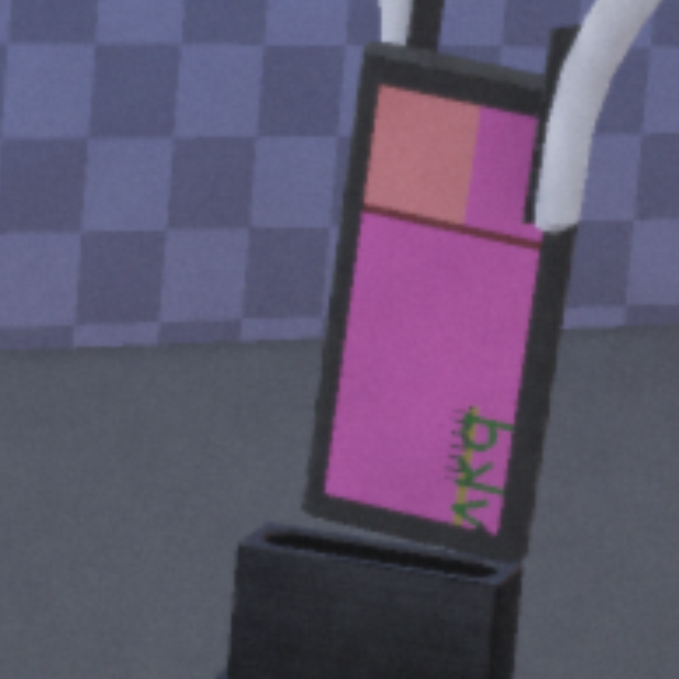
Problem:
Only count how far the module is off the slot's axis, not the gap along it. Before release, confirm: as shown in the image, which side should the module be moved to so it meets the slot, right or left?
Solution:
Left
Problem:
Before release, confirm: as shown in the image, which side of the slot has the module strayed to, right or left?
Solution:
Right
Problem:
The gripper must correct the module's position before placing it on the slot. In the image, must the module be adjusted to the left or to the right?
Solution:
To the left
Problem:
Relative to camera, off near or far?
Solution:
Near
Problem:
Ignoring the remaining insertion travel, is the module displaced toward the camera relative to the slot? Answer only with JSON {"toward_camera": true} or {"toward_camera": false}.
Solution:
{"toward_camera": true}
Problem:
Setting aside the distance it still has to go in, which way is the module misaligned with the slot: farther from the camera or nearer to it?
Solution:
Nearer
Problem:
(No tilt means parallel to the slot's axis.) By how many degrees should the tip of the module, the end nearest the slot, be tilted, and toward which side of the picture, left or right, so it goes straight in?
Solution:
3° to the right
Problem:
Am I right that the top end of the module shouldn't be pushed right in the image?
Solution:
Yes
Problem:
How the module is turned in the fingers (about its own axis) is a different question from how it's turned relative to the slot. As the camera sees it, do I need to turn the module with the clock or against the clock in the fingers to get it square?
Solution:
with
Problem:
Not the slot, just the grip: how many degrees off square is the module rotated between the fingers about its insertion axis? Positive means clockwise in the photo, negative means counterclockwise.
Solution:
-29°
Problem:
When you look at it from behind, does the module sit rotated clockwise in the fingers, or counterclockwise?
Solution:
counterclockwise
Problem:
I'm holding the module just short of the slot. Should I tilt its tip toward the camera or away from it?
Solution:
Toward the camera.
